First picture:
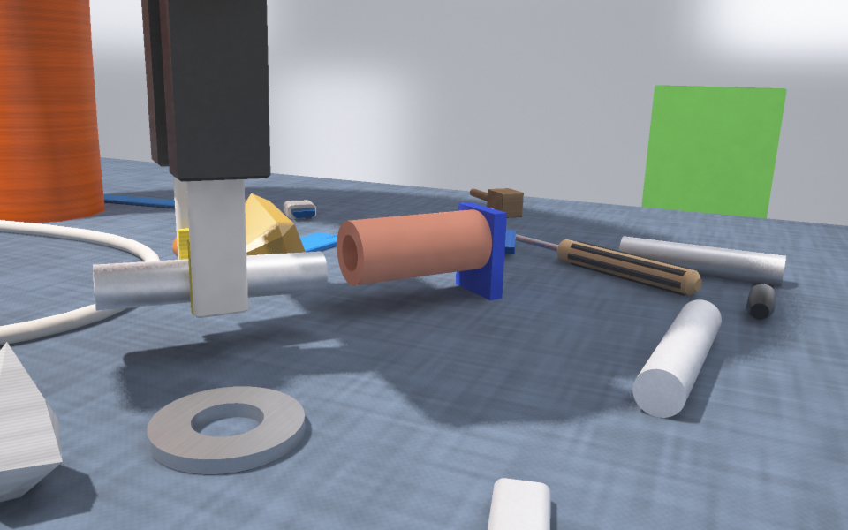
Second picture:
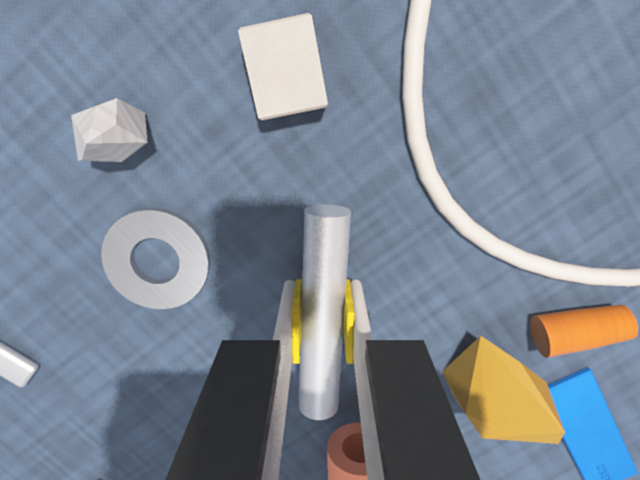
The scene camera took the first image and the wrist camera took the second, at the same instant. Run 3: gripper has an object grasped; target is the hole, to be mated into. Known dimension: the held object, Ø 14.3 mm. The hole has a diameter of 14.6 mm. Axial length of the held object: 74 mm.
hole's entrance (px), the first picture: (349, 253)
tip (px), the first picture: (321, 271)
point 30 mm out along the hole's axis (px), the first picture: (275, 261)
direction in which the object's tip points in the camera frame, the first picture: [0.90, -0.06, 0.43]
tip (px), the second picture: (318, 405)
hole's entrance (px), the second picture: (361, 447)
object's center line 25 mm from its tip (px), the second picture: (321, 346)
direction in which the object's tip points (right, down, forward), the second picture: [-0.04, 0.94, 0.33]
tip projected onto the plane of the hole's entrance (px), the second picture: (319, 445)
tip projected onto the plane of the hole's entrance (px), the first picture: (367, 265)
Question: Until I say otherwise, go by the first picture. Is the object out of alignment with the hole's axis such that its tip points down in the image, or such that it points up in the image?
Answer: down
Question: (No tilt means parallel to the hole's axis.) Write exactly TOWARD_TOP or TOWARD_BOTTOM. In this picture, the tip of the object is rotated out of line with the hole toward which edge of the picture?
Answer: TOWARD_BOTTOM
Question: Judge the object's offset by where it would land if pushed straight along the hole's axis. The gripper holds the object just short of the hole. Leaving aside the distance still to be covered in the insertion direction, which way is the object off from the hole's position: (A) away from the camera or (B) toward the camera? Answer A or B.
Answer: B
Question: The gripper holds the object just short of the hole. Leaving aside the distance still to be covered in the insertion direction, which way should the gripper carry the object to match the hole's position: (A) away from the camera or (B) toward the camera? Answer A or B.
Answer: A
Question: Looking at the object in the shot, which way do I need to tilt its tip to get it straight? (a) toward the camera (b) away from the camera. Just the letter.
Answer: b
